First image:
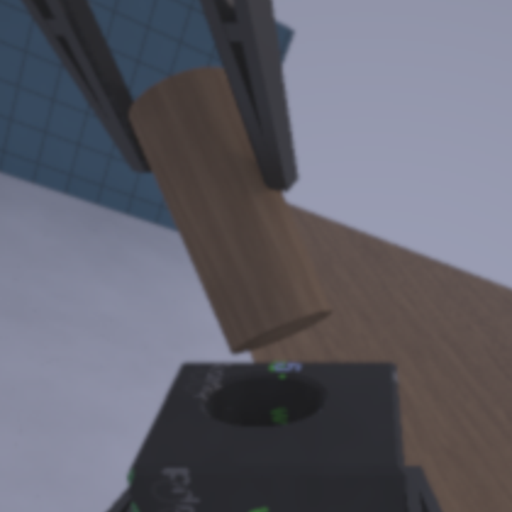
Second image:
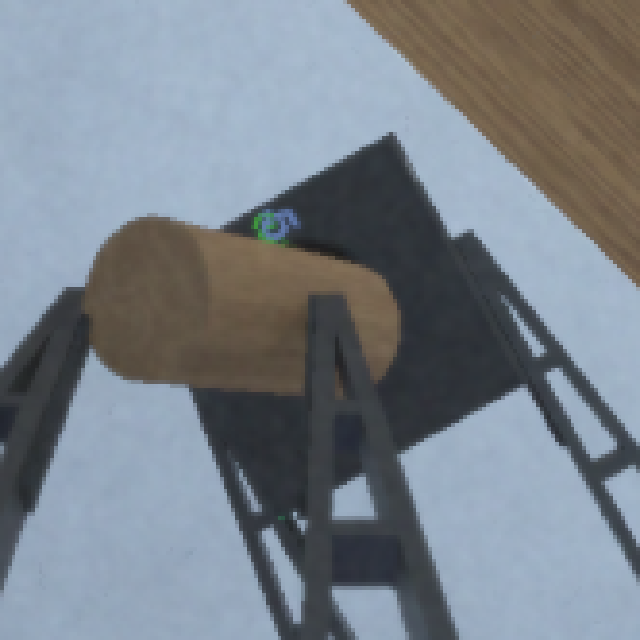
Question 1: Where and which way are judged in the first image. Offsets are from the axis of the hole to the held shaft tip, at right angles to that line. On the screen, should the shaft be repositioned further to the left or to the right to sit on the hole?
It should be repositioned further to the left.

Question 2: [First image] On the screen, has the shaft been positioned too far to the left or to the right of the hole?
It has been positioned too far to the right.

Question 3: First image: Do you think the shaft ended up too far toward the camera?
Yes

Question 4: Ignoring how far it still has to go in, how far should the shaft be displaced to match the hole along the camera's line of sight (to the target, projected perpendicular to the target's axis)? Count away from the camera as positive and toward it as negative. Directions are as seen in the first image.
+4.2 mm

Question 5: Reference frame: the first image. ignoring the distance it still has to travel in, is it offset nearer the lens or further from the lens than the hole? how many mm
nearer the lens, 4.2 mm

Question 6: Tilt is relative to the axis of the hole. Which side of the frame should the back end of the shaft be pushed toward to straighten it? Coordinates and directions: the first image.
Right

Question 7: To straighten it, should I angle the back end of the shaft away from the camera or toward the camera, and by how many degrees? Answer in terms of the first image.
Toward the camera, 29 degrees

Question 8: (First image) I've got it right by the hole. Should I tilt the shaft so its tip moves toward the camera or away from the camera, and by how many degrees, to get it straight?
Tip away from the camera, 29°

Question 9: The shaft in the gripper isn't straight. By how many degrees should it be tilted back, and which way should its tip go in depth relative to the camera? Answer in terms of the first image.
29°, tip away from the camera
